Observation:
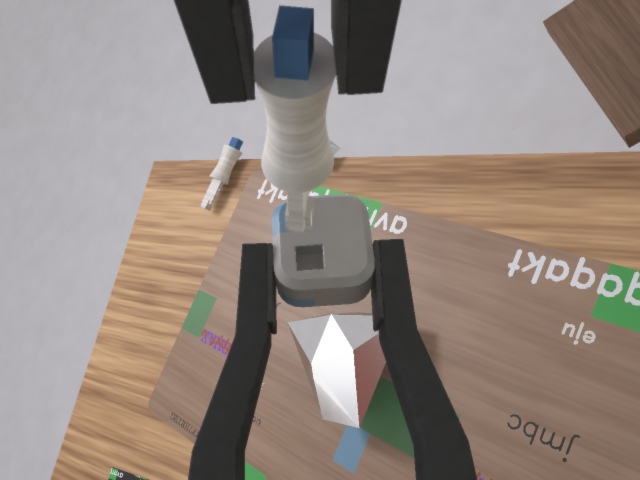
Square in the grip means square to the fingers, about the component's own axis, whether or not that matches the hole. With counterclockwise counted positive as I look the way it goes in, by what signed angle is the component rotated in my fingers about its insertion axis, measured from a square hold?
-10.9°
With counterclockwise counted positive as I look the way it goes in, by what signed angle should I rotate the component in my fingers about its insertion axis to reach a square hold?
10.9°
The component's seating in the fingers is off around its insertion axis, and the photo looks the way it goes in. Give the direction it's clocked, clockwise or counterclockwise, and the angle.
clockwise, 10.9°
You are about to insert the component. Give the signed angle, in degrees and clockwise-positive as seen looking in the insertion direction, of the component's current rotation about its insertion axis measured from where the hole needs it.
+10.9°
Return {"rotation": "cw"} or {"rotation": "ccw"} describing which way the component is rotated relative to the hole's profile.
{"rotation": "cw"}
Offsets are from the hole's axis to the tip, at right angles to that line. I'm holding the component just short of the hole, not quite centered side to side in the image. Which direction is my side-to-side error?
Leftward.
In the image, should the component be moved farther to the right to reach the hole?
Yes
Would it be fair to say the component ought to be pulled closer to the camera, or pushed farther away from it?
pulled
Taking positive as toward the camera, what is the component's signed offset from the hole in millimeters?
-7.1 mm
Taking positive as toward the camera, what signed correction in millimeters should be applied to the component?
+7.1 mm
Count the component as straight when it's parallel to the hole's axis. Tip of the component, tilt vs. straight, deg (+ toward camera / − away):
1.8°
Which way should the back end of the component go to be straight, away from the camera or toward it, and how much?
Toward the camera, 1.8 degrees.
